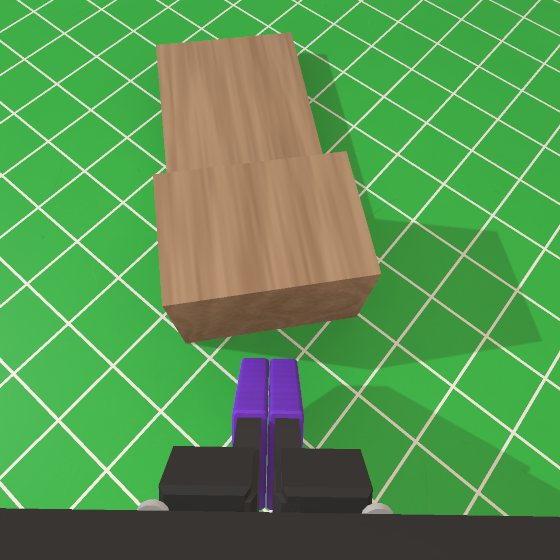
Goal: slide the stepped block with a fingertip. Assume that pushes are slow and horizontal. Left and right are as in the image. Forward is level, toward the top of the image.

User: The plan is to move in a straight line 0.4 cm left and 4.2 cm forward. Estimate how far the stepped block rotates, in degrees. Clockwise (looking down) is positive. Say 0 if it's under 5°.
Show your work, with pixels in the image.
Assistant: The push goes from (268, 398) to (258, 264).
In the image, it goes mostly up.
The center of mass is at (252, 198).
The push's line passes through the center of mass.
Pushing up, through the center of mass, slides it with almost no turn.
Answer: 0
